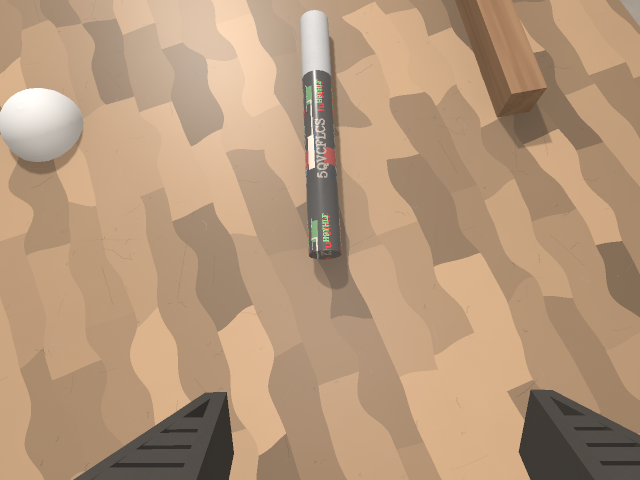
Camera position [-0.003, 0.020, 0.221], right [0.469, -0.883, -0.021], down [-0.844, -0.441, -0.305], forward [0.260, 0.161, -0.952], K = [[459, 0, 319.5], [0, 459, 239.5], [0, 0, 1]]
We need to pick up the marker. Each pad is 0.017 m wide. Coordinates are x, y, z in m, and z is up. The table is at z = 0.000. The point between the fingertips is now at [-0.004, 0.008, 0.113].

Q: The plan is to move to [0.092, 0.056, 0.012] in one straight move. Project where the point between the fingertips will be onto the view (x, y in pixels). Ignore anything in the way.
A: [353, 176]

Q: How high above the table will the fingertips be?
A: 0.012 m

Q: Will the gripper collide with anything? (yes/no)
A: no

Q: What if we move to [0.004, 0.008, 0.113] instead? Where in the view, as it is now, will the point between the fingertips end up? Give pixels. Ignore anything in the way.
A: [393, 386]

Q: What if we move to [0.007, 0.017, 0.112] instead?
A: [361, 352]
